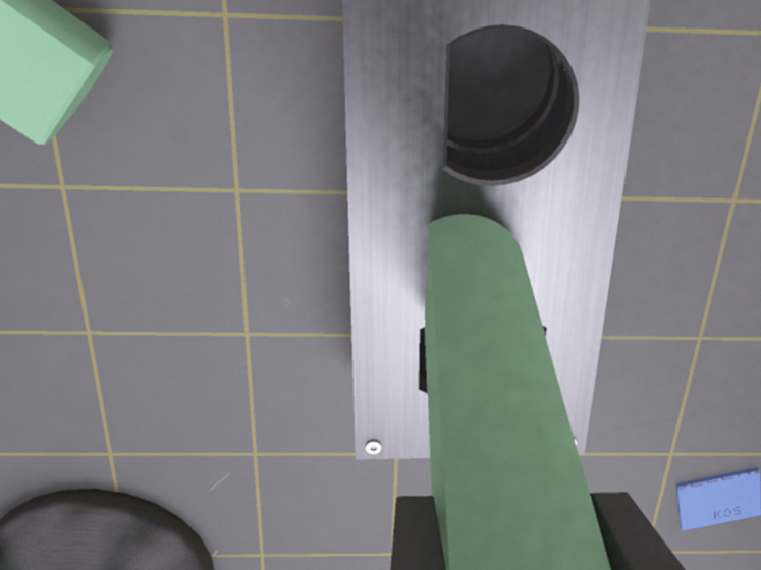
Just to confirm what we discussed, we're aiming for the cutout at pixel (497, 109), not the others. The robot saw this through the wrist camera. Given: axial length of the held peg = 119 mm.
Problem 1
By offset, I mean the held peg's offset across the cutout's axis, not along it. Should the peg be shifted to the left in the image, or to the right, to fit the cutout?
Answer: It should be shifted to the right.
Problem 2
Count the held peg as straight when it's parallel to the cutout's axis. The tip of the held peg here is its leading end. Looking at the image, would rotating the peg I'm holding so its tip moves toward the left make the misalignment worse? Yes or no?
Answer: No
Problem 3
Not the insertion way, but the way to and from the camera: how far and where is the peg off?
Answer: 39.4 mm too far from the camera
